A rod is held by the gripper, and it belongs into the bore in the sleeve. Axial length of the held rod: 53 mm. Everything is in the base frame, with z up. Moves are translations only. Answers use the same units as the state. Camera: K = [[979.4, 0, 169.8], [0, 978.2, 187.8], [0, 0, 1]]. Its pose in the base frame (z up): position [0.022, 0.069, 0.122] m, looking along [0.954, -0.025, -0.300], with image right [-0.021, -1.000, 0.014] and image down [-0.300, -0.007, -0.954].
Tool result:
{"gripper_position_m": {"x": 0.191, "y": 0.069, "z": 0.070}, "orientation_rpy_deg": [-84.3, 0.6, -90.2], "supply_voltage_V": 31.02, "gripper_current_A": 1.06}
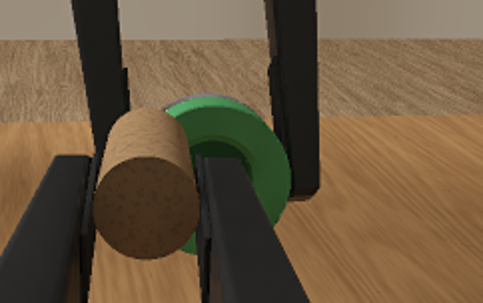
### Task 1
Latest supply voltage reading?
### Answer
31.02 V

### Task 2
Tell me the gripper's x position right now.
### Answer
0.191

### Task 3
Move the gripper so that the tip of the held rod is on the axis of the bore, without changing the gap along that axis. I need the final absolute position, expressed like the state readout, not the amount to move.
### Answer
{"x": 0.190, "y": 0.054, "z": 0.061}
